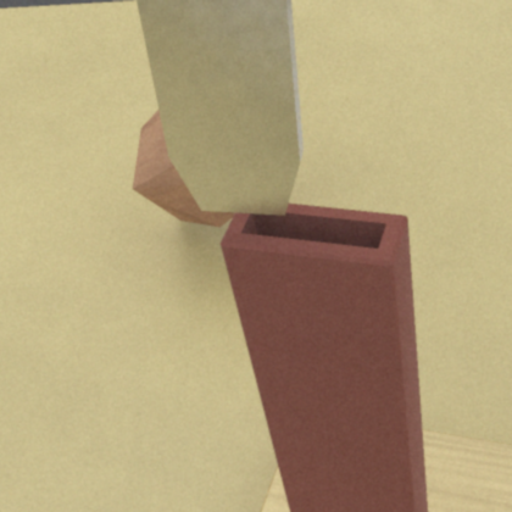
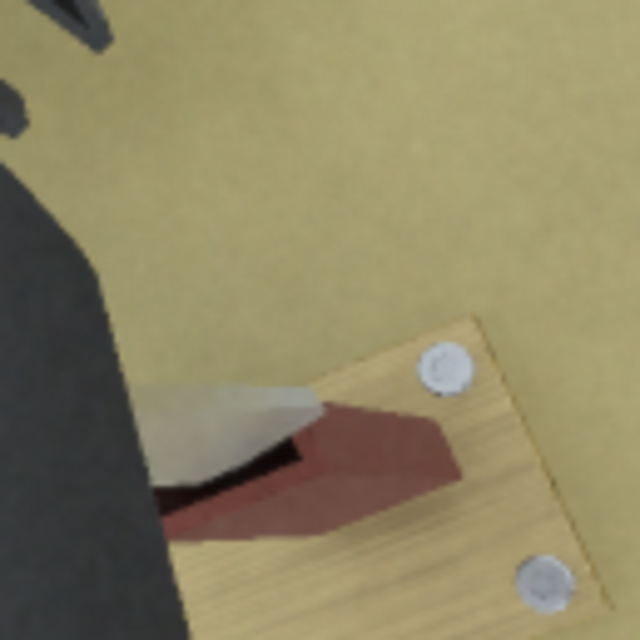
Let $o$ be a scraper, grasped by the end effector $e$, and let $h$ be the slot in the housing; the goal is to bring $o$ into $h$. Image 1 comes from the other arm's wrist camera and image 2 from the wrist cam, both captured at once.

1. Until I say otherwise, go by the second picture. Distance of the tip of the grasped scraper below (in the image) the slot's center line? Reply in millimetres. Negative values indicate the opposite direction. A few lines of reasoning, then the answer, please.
Tip at (280, 434), slot at (221, 471)
Gap along the axis ≈ 2.5 mm
Pushed straight in, it lands at (286, 434)
Its miss has a component of 35.7 px up in the image
Scale that way ≈ 10.13 px/mm
Offset = 35.7 / 10.13 = 3.5 mm
Answer: -3.5
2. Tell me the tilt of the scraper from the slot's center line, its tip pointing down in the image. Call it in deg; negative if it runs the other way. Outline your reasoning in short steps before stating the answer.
Tip at (280, 434)
30 mm back along its center line: (177, 438)
If it were straight, that would be at (194, 425)
The difference has a component of 12.4 px down in the image
At about 11.51 px/mm, that's 12.4 / 11.51 = 1.1 mm
Its back end leans asin(1.1 / 30) = 2° that way, so its tip points up in the image
Answer: -2
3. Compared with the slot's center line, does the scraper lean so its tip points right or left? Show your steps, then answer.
Tip at (280, 434)
30 mm back along its center line: (177, 438)
If it were straight, that would be at (194, 425)
The difference has a component of 17.6 px left
At about 11.16 px/mm, that's 17.6 / 11.16 = 1.6 mm
Its back end leans asin(1.6 / 30) = 3° that way, so its tip points right
Answer: Right
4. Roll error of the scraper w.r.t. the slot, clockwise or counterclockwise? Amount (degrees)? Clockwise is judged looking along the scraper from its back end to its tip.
Counterclockwise, 8°
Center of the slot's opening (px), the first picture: (313, 228)
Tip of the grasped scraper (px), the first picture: (243, 209)
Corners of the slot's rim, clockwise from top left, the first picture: (252, 209), (386, 223), (378, 248), (240, 233)
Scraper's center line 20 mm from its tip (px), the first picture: (222, 56)
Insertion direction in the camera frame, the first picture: [0.13, 0.69, 0.72]
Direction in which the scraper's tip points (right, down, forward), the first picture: [0.06, 0.69, 0.72]
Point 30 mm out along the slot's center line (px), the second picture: (129, 467)
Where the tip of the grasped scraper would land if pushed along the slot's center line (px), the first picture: (247, 226)
